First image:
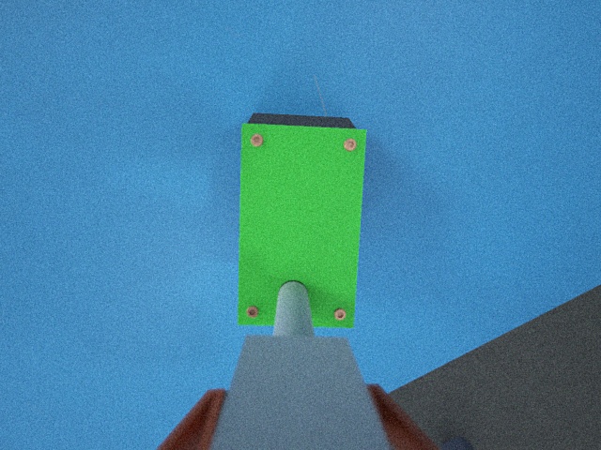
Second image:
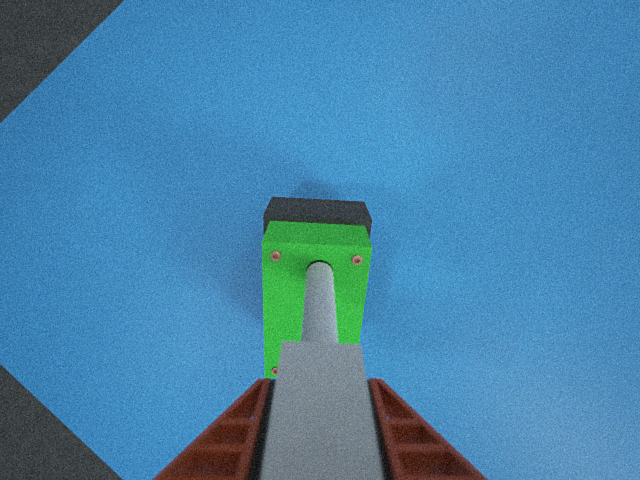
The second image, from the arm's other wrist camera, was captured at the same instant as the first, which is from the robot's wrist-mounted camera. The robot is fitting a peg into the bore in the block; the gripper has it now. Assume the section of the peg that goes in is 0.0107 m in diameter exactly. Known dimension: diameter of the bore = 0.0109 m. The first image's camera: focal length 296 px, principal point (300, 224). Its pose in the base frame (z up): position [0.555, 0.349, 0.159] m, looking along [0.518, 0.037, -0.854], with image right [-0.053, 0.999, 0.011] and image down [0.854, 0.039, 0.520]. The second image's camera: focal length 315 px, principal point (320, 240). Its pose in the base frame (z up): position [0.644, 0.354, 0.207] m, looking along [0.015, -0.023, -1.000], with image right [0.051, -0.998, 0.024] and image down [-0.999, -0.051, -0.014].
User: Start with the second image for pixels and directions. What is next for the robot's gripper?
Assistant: It's lined up and straight, so slide it straight in.
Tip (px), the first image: (293, 295)
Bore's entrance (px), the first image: (293, 294)
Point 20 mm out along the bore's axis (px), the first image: (293, 317)
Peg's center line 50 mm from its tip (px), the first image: (294, 386)
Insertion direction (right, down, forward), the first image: [-0.03, -0.11, 0.99]
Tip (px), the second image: (319, 273)
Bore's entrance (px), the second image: (319, 271)
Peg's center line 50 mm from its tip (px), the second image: (319, 374)
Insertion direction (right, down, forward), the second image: [0.00, -0.41, 0.91]
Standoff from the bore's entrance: 1.4 mm
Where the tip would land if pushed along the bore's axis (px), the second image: (319, 272)
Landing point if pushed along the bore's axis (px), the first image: (293, 294)
